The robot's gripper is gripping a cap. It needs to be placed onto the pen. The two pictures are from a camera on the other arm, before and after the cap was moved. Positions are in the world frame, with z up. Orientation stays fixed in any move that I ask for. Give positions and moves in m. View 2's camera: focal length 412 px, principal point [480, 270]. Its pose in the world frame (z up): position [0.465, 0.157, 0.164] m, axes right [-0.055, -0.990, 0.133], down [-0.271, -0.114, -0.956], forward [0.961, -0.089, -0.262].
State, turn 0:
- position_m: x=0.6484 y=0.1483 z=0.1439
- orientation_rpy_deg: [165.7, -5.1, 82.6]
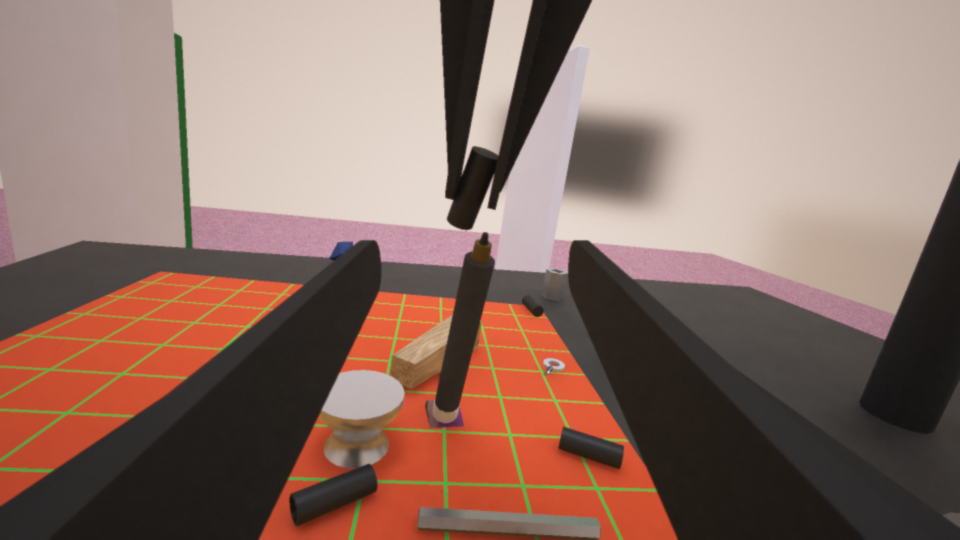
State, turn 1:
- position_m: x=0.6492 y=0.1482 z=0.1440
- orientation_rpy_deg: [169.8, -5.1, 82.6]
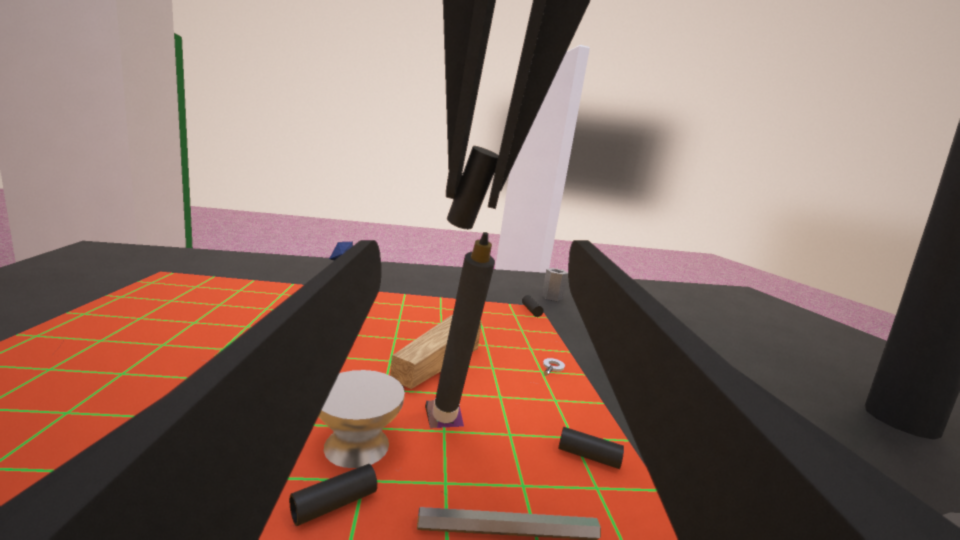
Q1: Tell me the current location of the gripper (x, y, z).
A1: x=0.6492 y=0.1482 z=0.1440
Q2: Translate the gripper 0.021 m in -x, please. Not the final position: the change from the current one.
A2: x=-0.0210 y=0.0000 z=0.0000
